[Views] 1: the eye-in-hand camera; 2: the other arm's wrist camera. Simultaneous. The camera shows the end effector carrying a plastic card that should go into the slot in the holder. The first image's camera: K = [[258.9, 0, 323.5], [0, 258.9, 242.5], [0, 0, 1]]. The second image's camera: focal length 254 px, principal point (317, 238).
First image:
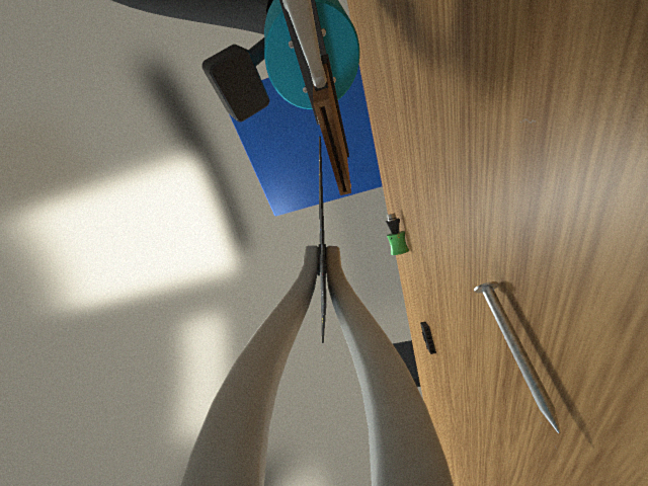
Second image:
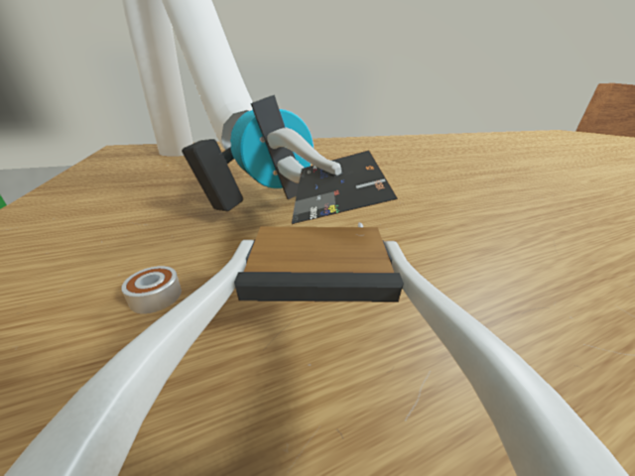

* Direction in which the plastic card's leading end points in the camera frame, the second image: [-0.01, 0.56, -0.83]
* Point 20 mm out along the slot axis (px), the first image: (337, 182)
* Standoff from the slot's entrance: 1 mm
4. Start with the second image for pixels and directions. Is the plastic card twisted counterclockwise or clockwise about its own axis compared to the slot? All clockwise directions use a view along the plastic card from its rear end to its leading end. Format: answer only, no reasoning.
Clockwise
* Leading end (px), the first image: (319, 177)
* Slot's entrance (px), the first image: (335, 156)
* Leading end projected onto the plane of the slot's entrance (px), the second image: (342, 212)
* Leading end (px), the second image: (342, 211)
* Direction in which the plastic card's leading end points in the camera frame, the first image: [-0.03, -0.83, 0.56]
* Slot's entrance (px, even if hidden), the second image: (319, 232)
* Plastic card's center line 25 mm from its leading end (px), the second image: (339, 191)
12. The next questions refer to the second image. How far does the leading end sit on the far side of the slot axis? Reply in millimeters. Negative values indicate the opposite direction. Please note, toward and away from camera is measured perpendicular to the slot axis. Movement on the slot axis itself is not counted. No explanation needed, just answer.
-11
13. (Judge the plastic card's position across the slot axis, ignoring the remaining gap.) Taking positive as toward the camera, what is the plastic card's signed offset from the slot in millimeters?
+11 mm
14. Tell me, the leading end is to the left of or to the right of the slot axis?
Right
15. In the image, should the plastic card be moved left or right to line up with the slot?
Left
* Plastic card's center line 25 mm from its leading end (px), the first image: (320, 210)
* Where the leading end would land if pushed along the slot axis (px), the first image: (319, 177)
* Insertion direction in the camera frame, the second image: [-0.01, 0.56, -0.83]
